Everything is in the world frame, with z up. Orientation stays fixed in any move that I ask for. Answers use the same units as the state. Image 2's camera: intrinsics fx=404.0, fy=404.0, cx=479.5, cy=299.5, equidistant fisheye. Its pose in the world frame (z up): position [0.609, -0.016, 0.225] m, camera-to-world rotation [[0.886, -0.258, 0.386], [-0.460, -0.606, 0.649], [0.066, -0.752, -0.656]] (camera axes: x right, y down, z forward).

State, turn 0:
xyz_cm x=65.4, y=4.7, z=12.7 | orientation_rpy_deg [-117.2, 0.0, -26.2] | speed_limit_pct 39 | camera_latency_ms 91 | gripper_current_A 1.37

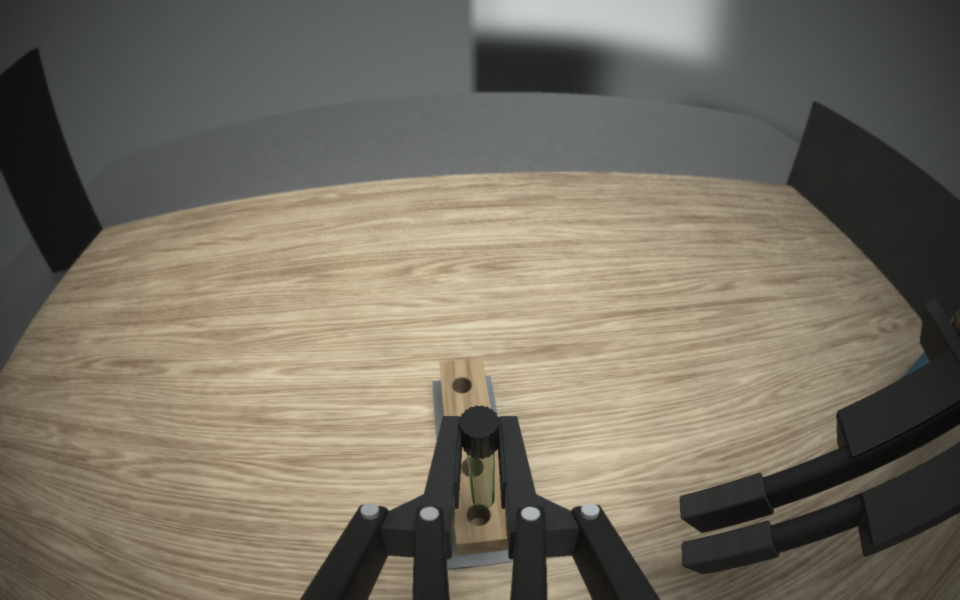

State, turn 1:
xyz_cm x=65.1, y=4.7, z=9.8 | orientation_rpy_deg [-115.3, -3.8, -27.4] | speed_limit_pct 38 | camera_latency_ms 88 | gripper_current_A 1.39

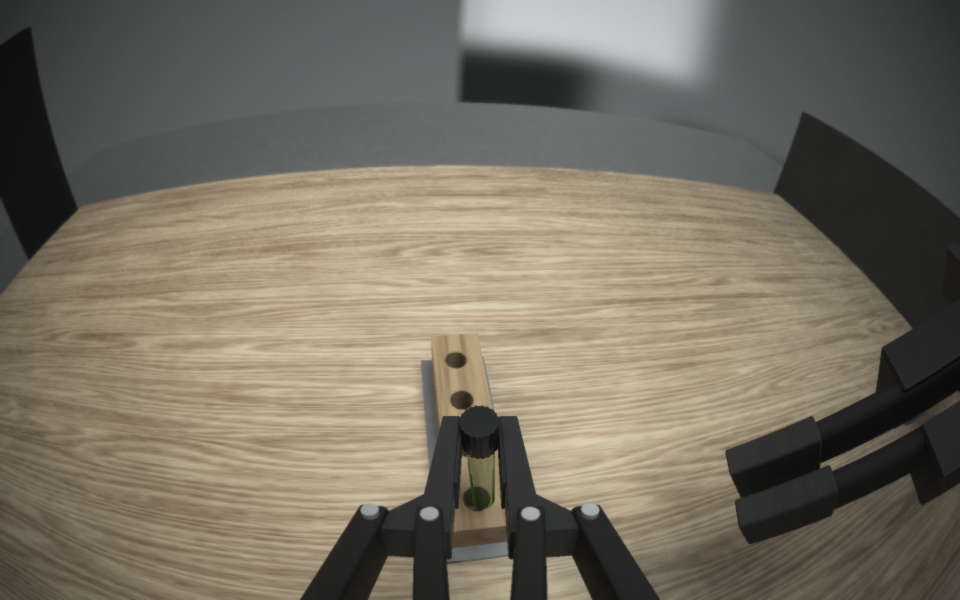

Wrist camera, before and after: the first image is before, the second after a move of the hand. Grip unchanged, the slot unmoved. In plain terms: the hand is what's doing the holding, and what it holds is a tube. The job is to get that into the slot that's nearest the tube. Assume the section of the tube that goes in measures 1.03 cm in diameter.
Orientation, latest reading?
[-115.3, -3.8, -27.4]
